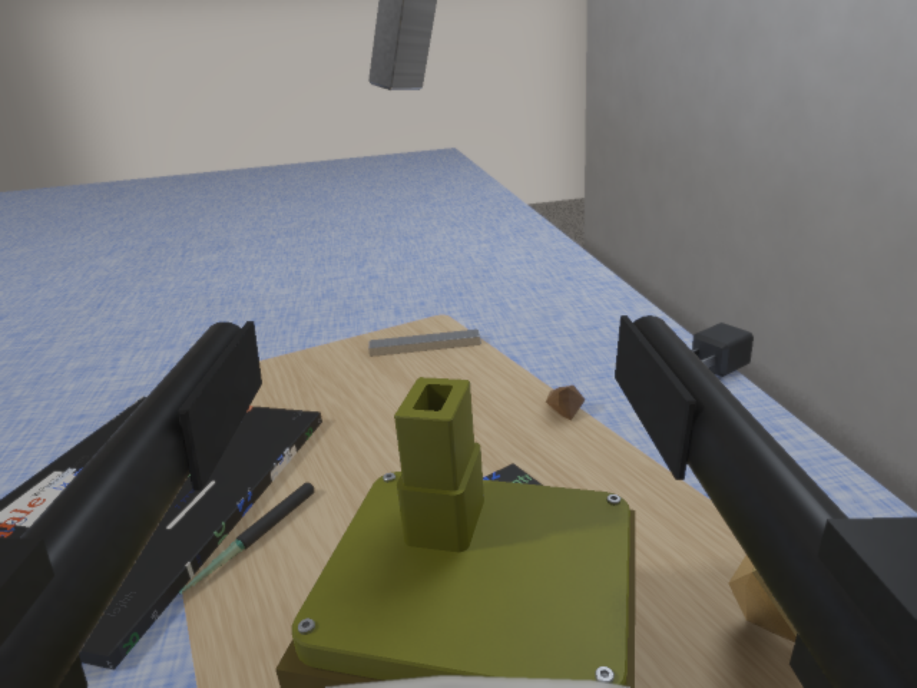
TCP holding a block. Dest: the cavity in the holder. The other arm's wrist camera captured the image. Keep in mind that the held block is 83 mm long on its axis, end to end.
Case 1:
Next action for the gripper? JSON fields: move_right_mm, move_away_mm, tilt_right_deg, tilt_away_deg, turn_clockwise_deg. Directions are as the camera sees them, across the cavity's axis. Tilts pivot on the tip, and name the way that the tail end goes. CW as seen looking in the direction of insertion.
{"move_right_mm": 1.8, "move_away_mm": -3.3, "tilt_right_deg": -15, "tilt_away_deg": 5, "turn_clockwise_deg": -16}
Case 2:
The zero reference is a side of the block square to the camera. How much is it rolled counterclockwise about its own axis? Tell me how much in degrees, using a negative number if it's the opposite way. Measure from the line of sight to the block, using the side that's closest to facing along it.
-34
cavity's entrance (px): (433, 397)
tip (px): (395, 87)
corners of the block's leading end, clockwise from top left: (370, 84), (400, 84), (419, 90), (390, 90)
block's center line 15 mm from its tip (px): (405, 23)
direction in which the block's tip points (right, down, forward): [-0.20, 0.86, 0.47]
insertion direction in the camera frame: [0.07, 0.90, 0.42]
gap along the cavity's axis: 89.2 mm
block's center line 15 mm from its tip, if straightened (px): (389, 22)
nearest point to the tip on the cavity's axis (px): (403, 87)
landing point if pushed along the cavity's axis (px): (427, 392)
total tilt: 16 deg
